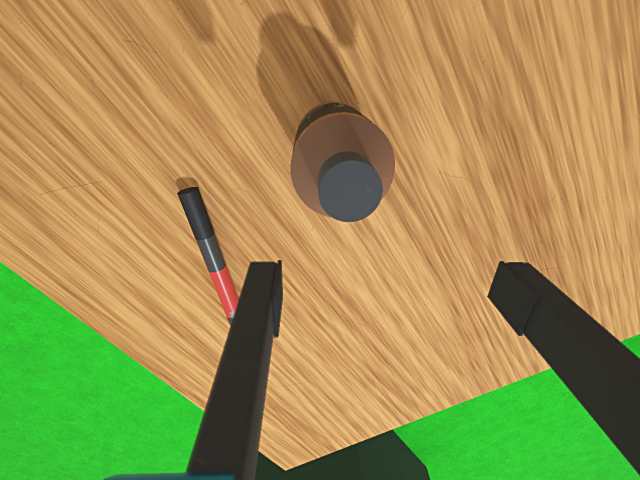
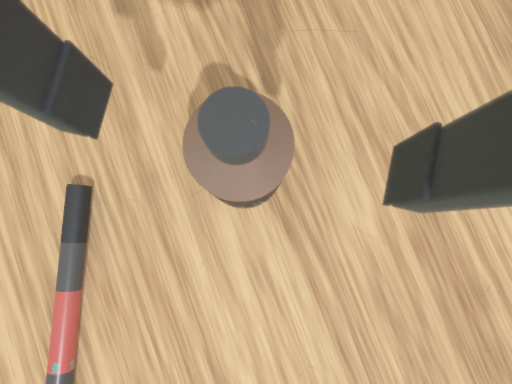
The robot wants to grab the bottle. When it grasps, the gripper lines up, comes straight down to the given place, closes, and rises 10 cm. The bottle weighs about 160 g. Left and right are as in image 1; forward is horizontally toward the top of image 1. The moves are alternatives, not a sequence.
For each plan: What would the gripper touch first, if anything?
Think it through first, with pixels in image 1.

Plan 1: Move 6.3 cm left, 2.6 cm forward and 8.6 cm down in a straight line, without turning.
Path of the gripper's tip: (389, 278) to (244, 150)
Height above the table: 15.5 cm to 6.8 cm
After 5.8 cm, a finger hits the bottle at (379, 190).
Answer: The bottle

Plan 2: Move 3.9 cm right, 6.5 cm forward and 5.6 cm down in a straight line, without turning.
Path of the gripper's tip: (389, 278) to (469, 69)
Height above the table: 15.5 cm to 9.9 cm
Nothing is in the way.
Answer: Nothing

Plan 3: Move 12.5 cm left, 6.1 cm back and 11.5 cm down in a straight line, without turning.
Path of the gripper's tip: (389, 278) to (181, 259)
Height above the table: 15.5 cm to 4.0 cm
Nothing is in the way.
Answer: Nothing
